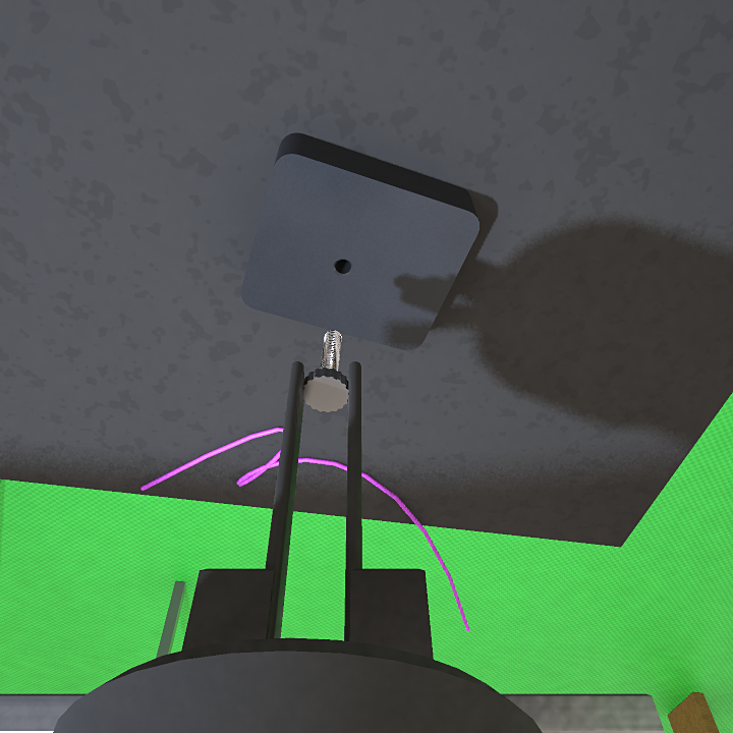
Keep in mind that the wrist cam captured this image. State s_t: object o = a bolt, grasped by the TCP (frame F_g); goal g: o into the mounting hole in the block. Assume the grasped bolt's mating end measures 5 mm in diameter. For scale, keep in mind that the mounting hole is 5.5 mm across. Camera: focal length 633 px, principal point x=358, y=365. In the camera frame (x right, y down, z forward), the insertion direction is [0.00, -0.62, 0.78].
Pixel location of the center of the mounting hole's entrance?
x=343, y=267
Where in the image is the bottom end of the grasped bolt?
x=333, y=336
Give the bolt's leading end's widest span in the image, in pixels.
17 px
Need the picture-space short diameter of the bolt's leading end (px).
14 px
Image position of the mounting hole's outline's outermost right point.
x=351, y=268
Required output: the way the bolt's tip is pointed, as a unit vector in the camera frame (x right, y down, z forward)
[0.04, -0.60, 0.80]
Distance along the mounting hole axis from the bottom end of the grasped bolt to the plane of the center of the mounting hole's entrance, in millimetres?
44.6 mm
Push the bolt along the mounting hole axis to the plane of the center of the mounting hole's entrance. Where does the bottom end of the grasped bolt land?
x=337, y=259
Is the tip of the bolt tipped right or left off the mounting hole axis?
right
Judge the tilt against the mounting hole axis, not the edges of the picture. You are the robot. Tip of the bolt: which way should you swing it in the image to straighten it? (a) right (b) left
b
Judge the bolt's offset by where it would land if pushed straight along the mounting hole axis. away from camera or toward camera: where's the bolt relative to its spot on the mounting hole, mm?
toward camera, 3.2 mm
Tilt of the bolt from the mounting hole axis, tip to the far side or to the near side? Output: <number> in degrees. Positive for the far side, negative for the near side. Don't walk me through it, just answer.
1
